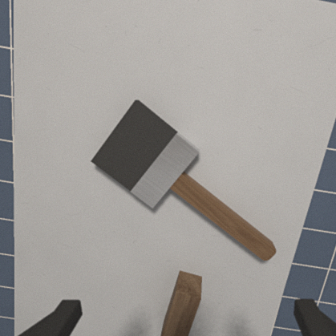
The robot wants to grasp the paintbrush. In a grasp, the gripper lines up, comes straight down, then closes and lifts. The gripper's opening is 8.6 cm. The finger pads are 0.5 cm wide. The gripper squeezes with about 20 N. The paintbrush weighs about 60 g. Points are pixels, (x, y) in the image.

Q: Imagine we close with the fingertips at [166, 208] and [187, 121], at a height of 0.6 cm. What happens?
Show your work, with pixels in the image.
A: Way in: clear.
The fingers overlap it by 0.7 cm from their tips.
Width at the pads: 5.1 cm
Once gripped, the pads press on it about 25° from head-on.
Weight: about 60 g
Center of mass: [174, 177], 0.8 cm horizontally from the middle of where it's gripped
The pads can hold that.
Answer: It's held firmly, and lifts cleanly.
